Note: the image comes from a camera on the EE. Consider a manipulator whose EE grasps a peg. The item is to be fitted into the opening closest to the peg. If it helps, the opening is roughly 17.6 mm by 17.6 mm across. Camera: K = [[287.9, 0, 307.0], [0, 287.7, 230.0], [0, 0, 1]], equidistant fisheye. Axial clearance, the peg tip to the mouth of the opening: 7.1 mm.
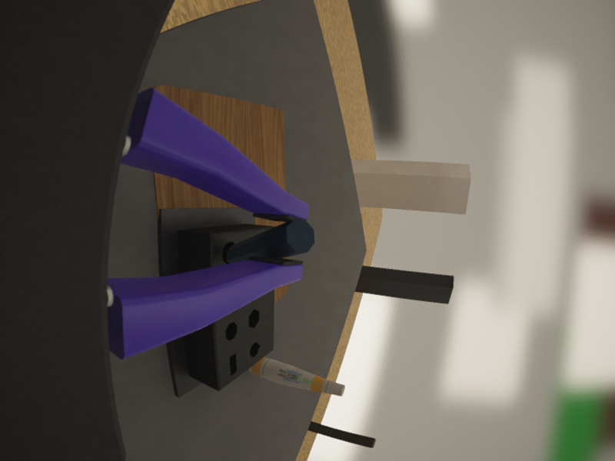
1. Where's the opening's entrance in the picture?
[229, 253]

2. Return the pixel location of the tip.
[236, 256]

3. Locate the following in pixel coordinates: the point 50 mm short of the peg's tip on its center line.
[264, 247]

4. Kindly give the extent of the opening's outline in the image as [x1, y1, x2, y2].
[222, 241, 236, 264]

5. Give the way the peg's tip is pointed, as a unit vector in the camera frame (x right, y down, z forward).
[-0.56, 0.19, 0.81]

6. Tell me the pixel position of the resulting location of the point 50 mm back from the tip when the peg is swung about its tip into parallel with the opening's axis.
[293, 265]

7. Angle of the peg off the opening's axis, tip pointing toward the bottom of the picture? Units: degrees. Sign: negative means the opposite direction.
10

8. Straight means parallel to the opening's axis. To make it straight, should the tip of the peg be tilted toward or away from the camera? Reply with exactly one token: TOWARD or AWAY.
TOWARD

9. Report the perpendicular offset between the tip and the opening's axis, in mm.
1.6 mm
